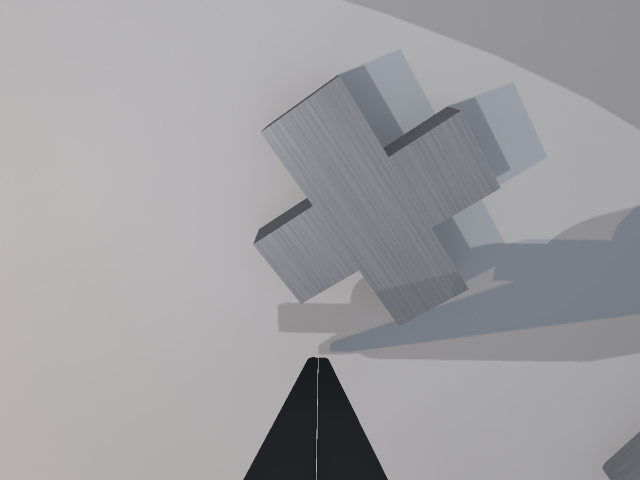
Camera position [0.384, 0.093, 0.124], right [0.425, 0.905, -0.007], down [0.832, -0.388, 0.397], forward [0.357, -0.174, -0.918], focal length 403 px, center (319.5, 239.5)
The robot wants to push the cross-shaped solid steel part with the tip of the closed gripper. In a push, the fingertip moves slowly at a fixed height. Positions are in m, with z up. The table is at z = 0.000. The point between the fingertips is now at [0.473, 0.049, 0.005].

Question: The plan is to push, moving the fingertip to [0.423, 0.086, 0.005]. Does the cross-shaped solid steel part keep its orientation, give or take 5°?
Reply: No.
